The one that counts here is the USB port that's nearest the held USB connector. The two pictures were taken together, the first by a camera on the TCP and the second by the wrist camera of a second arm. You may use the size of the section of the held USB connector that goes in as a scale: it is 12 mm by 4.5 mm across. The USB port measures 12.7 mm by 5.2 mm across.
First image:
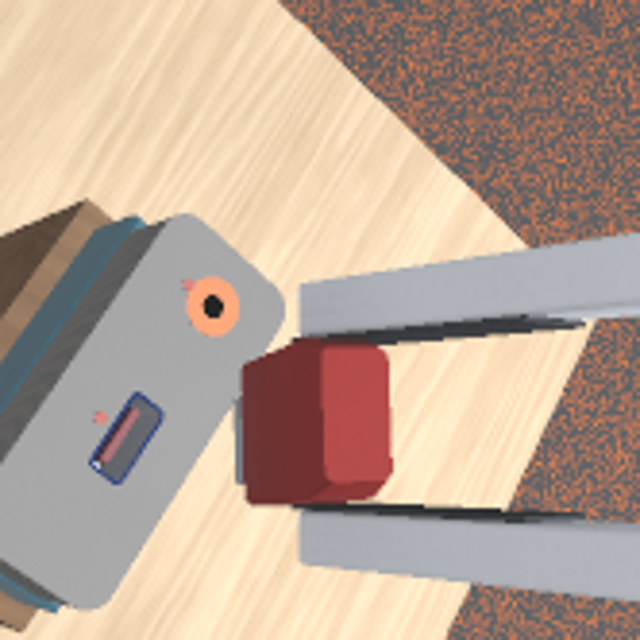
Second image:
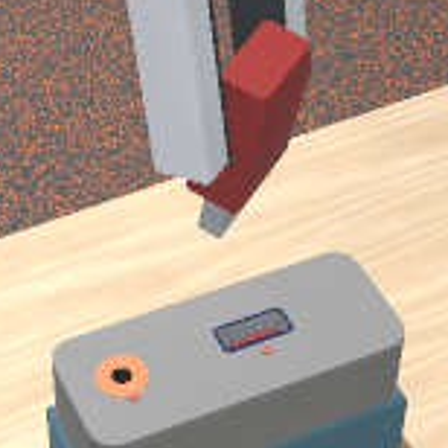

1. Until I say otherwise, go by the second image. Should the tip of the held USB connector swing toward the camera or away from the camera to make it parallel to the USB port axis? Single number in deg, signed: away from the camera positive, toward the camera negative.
-8.9
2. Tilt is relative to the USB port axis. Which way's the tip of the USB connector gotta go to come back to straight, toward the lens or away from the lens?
Toward
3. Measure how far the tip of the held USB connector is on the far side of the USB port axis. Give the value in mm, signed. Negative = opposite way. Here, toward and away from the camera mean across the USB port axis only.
3.5
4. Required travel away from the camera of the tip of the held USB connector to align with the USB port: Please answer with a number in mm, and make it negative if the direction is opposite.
-3.5
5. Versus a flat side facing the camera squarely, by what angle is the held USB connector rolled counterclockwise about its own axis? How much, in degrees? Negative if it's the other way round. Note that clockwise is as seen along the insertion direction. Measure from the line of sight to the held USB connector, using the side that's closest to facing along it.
-18.0
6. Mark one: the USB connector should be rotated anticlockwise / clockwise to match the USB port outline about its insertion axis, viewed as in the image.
clockwise
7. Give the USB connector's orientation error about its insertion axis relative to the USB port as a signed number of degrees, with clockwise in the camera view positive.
-35.2°
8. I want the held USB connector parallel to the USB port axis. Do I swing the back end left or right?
Left
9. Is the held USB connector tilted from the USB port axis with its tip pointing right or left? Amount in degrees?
8.0° left
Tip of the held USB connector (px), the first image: [249, 441]
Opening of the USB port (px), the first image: [127, 438]
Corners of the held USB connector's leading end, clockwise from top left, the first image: [232, 398], [263, 398], [266, 484], [235, 484]
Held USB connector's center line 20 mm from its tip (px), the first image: [299, 428]
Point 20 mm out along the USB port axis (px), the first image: [185, 437]
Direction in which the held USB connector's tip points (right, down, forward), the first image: [-0.38, 0.07, 0.92]
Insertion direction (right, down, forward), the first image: [-0.56, 0.00, 0.83]
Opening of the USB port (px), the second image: [253, 329]
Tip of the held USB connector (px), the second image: [225, 210]
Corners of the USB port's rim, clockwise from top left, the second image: [215, 331], [278, 309], [291, 328], [227, 351]
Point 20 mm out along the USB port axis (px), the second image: [257, 252]
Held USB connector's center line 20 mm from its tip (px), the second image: [245, 136]
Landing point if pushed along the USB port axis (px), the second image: [222, 314]
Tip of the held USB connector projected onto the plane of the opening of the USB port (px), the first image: [167, 441]
